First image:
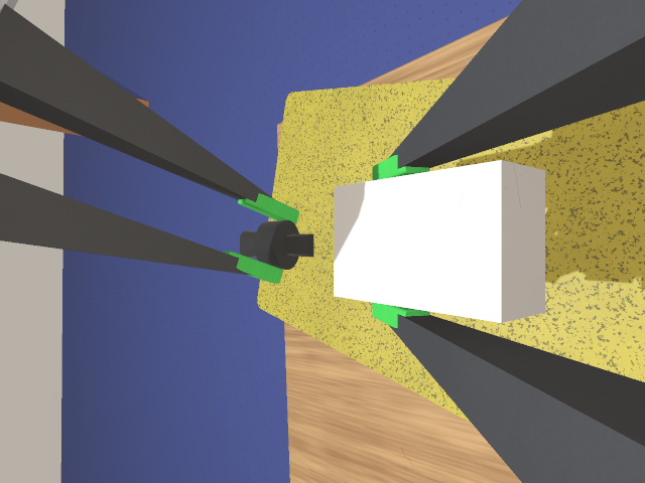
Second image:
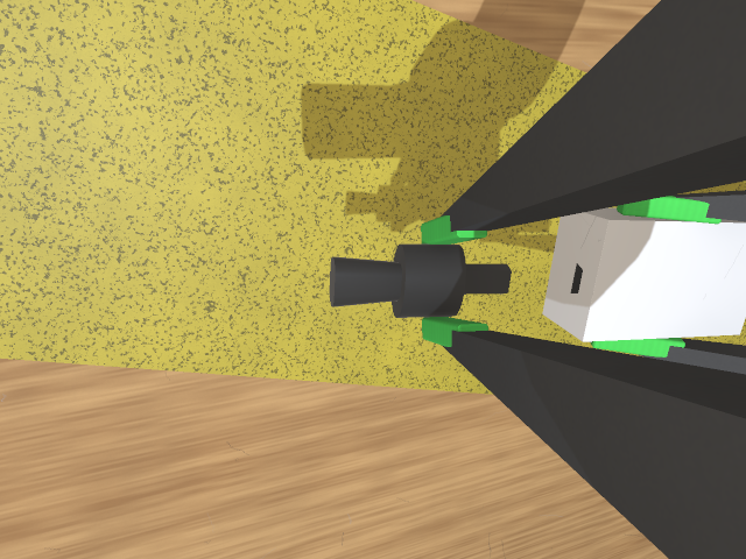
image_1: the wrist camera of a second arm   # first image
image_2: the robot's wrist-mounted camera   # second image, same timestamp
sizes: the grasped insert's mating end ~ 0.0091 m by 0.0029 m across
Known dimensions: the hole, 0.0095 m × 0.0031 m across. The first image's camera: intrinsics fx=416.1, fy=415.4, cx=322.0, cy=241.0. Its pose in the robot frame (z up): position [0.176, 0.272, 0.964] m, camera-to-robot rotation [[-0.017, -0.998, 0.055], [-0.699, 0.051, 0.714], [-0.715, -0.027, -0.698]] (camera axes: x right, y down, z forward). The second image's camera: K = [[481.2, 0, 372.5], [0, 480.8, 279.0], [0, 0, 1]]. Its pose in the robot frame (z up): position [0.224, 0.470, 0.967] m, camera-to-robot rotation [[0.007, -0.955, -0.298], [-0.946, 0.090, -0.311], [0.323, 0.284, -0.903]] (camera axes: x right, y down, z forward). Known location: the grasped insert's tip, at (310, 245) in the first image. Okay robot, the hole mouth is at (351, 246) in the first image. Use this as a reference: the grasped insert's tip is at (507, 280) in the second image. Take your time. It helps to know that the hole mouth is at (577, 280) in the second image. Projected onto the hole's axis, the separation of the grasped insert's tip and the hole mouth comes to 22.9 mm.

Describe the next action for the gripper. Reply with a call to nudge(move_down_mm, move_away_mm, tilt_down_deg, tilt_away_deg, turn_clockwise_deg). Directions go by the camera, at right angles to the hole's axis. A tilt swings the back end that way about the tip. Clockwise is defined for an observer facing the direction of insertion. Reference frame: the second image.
nudge(0.1, 0.1, 0, 0, 0)
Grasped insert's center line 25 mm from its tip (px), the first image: (276, 244)
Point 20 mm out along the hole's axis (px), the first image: (315, 245)
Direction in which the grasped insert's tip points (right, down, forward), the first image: [0.62, 0.00, -0.78]
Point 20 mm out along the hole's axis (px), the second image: (516, 280)
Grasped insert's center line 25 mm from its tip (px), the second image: (425, 281)
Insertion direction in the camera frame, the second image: [0.97, -0.01, 0.23]
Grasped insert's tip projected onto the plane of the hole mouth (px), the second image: (577, 279)
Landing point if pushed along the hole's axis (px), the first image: (350, 245)
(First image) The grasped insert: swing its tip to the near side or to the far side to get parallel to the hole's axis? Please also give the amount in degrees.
0°
